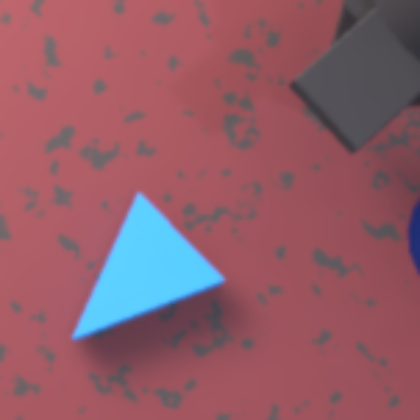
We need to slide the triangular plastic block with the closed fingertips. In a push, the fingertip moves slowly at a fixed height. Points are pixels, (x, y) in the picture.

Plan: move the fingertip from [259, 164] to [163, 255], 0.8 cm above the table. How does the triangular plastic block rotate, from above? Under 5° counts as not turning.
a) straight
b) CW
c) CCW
a
